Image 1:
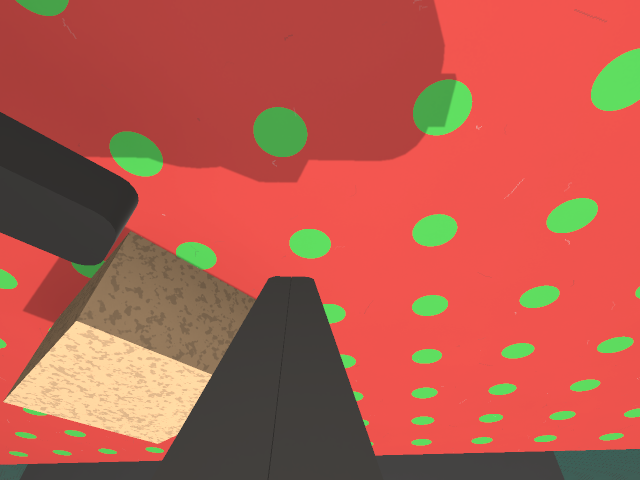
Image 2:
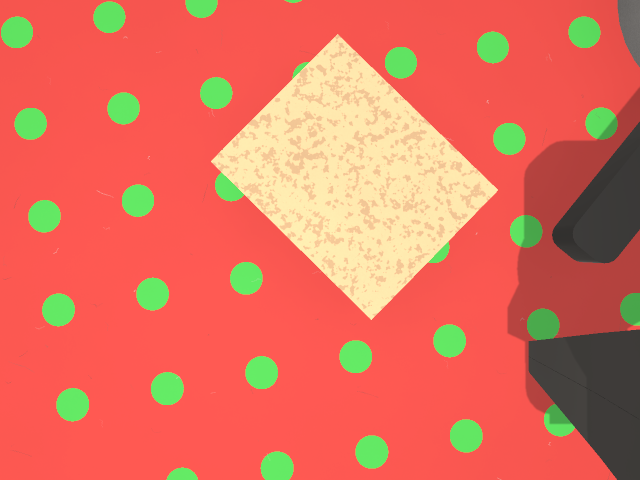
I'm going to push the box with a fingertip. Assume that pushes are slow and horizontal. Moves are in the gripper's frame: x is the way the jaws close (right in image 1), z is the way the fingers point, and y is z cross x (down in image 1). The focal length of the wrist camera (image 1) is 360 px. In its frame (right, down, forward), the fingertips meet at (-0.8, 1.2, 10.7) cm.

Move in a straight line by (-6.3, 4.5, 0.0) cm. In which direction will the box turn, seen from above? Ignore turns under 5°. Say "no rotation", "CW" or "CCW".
CCW

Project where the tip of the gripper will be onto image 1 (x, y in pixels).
(137, 353)

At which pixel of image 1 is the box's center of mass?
(146, 353)

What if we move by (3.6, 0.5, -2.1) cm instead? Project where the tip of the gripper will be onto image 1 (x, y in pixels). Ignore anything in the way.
(423, 357)

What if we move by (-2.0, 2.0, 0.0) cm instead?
(234, 318)
